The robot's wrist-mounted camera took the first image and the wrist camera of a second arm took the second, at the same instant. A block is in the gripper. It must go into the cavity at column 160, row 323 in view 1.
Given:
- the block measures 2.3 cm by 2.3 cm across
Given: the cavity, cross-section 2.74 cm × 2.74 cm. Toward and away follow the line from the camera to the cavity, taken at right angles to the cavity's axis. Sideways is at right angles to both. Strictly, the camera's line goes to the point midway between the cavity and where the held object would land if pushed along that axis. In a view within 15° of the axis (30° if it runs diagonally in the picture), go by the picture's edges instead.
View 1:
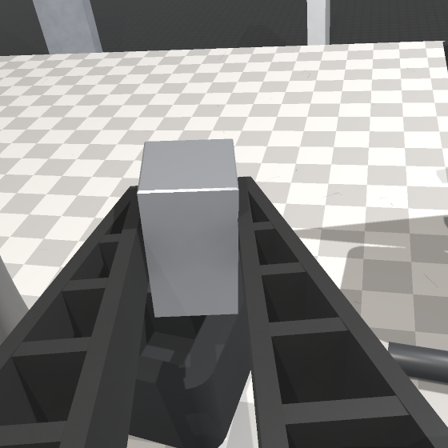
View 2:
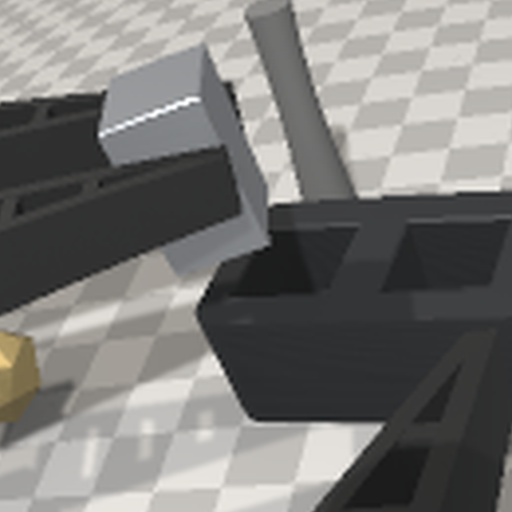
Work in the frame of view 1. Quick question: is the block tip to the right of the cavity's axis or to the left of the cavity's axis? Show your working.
Tip at [196, 287], cavity at [160, 323]
Gap along the axis ≈ 24.5 mm
Pushed straight in, it lands at [207, 342]
Its miss has a component of 41.3 px to the right
Scale that way ≈ 3.05 px/mm
Offset = 41.3 / 3.05 = 13.5 mm
Final answer: right
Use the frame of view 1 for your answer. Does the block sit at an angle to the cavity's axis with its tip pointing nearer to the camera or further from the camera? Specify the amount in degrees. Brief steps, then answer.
If it were straight, the block would be seen about 48° from end-on
It's seen about 45° from end-on
Its rear end leans 48 - 45 = 3° nearer to the camera, so its tip points further from the camera
Final answer: further, 3°
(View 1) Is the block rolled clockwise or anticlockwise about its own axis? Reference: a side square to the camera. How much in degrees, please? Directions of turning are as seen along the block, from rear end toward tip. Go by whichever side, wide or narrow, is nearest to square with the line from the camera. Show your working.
Across its tip, its midline runs from [158, 288] to [233, 285]
Square to the camera, that would run from [158, 289] to [233, 284]
So it's rolled about 2° clockwise
Final answer: clockwise, 2°
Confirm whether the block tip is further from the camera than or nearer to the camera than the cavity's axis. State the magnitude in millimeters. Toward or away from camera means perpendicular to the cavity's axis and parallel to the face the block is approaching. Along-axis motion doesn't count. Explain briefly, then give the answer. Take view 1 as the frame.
View 1: tip at [196, 287], cavity at [160, 323]
View 2: tip at [223, 230], cavity at [295, 258]
Let g be the gap along the axis, d the offset away from view 1's camera, and s the offset to the right in view 1
s ≈ 13.6 mm
In view 1 it looks 7.3 mm out along the axis: 0.7 g + 0.71 d - 0.04 s = 7.3
In view 2 it looks -13.3 mm across the axis (right is positive): 1.0 d - 0.01 s = -13.3
Solving: g = 24.6 mm, d = -13.2 mm
Final answer: nearer, 13.2 mm
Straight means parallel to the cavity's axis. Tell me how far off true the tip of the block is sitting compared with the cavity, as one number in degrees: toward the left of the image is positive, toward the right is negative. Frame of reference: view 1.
5°
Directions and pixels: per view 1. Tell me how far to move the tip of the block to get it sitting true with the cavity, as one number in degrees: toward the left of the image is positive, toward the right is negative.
-5°
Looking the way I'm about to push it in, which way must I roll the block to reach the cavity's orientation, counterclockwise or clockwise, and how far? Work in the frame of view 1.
Clockwise, 22°.
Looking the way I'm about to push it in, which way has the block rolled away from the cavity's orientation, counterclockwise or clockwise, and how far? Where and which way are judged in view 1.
Counterclockwise, 22°.
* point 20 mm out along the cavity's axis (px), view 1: [148, 280]
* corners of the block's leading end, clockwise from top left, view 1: [160, 262], [231, 260], [236, 313], [156, 317]
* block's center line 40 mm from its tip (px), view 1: [188, 171]
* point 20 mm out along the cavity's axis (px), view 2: [271, 197]
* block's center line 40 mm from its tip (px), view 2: [156, 95]
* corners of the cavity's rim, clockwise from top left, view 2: [267, 229], [358, 223], [326, 292], [230, 296]
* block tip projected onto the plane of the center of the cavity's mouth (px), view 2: [257, 307]
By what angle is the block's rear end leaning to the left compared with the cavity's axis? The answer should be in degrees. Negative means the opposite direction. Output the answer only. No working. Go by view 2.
3
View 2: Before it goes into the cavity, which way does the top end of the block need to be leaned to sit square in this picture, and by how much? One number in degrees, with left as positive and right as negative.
-3°
